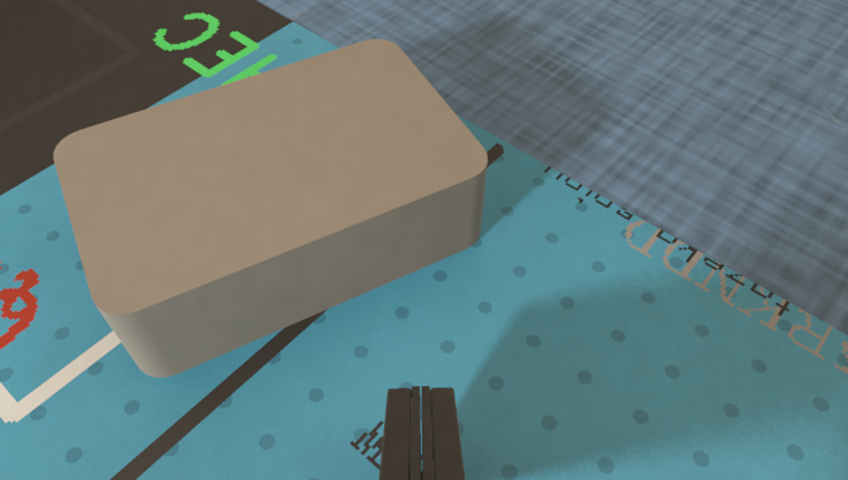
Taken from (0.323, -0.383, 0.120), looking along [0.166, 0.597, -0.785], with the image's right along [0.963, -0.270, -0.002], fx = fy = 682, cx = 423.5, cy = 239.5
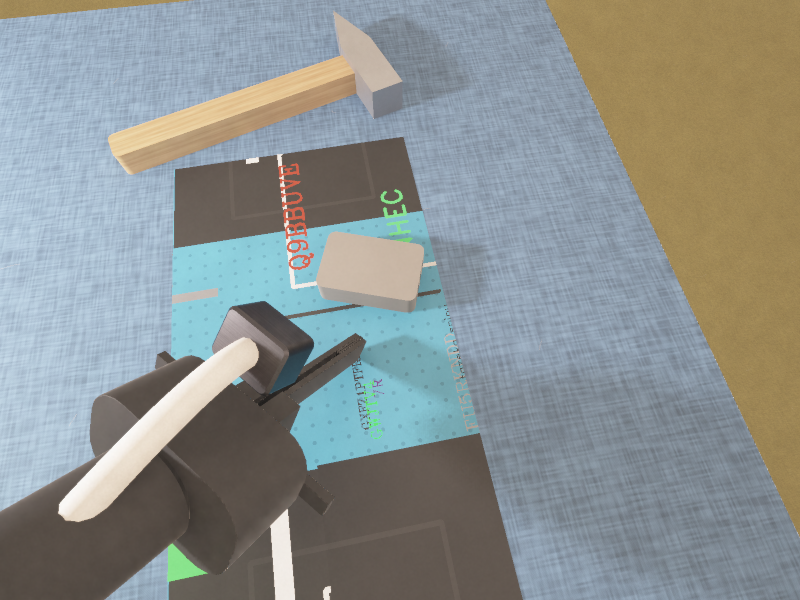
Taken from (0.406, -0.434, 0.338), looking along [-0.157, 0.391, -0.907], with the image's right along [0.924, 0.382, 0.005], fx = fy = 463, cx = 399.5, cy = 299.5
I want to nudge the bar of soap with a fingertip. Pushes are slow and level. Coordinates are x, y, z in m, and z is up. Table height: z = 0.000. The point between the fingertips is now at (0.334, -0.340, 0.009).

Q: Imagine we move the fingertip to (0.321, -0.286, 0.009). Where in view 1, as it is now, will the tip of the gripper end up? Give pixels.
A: (293, 222)

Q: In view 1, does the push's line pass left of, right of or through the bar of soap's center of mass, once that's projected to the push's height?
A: Through it

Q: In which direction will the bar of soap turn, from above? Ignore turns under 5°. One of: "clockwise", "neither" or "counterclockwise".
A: neither

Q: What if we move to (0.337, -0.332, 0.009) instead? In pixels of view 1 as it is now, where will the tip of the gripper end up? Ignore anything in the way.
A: (422, 397)
